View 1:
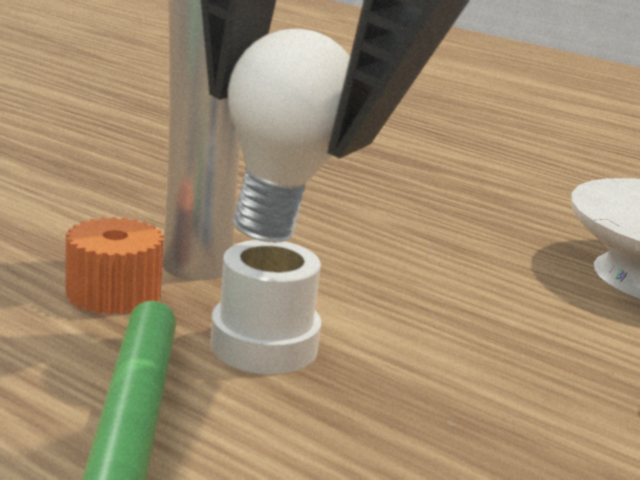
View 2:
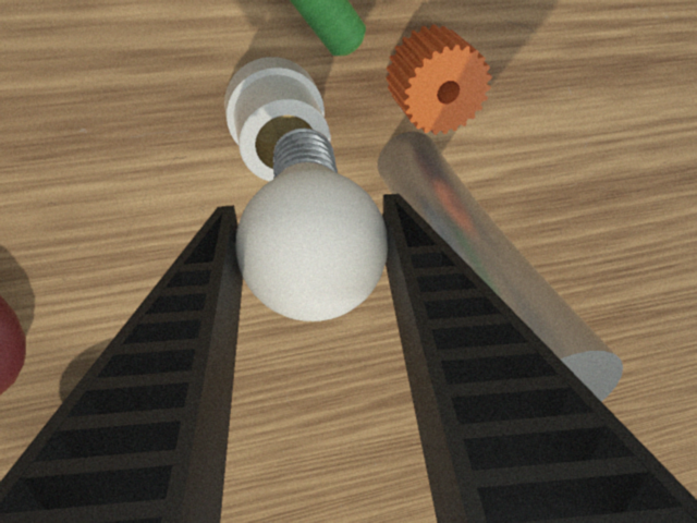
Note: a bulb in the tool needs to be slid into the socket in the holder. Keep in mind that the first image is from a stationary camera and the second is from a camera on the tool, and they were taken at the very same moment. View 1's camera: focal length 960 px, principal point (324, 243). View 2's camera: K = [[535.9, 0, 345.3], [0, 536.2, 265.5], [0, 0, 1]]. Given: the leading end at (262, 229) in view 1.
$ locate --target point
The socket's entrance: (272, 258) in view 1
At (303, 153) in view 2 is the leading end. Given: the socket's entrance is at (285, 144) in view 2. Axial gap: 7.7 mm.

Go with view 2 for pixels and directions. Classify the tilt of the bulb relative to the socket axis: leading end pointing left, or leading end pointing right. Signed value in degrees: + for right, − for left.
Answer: 8
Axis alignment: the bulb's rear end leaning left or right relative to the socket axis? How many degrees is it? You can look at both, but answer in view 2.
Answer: Left, 8°
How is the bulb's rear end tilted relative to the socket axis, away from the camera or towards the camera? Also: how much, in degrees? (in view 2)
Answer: Away, 1°
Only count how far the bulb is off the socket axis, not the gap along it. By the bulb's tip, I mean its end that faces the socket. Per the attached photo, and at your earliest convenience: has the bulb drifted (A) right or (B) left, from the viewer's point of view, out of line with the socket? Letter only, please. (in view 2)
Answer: A
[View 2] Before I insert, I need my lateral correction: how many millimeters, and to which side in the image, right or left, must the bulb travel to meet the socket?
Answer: 4 mm, left
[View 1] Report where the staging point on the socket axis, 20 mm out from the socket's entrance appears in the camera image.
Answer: (278, 189)
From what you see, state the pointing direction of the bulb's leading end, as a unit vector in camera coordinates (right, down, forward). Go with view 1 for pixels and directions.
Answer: [-0.25, 0.88, 0.41]
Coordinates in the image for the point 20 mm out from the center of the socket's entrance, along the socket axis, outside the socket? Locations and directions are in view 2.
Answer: (298, 180)
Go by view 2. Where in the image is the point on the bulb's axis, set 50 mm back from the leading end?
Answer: (316, 285)
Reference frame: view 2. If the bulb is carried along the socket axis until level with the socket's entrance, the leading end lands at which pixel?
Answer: (298, 140)
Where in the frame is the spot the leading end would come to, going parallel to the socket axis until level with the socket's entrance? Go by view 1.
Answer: (260, 255)
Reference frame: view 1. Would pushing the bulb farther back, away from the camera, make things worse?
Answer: Yes
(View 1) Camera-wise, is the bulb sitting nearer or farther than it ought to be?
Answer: farther
